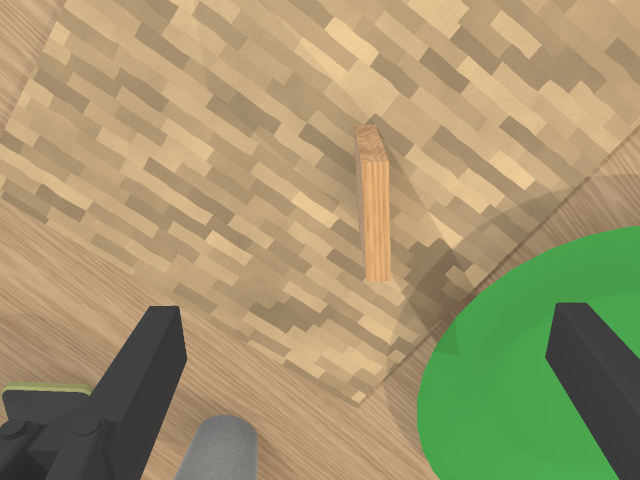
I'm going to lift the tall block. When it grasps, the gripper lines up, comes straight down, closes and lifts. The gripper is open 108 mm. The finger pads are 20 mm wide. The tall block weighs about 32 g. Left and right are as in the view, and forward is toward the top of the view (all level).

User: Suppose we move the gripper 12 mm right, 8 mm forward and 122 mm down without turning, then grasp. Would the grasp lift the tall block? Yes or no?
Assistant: Yes
